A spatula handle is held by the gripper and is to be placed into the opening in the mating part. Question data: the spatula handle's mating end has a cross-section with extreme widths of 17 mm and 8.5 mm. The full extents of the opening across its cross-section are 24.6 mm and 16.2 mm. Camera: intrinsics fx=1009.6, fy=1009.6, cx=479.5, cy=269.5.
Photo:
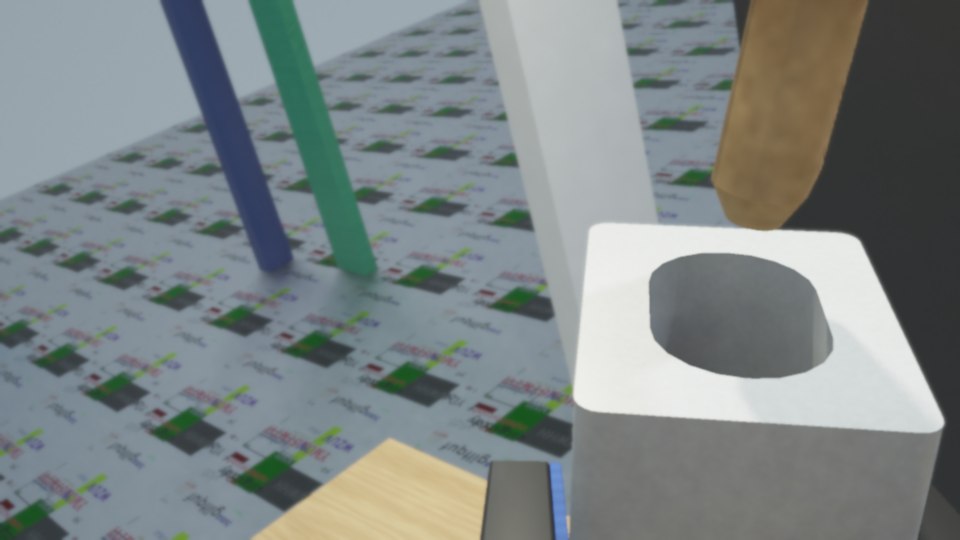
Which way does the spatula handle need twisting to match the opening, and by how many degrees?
Counterclockwise, 17.5°

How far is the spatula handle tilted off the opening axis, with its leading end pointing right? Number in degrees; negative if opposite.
-6.7

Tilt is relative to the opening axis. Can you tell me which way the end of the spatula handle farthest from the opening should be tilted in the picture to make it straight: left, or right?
Left

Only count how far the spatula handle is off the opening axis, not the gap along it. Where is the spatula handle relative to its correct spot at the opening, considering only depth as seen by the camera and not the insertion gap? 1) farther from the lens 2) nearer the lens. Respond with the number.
1

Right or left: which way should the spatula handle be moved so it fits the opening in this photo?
left

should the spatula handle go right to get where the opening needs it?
no
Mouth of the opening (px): (735, 308)
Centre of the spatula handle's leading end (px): (758, 210)
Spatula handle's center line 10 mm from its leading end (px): (783, 109)
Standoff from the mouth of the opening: 8 mm
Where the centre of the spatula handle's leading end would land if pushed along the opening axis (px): (749, 287)
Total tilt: 6.8 degrees
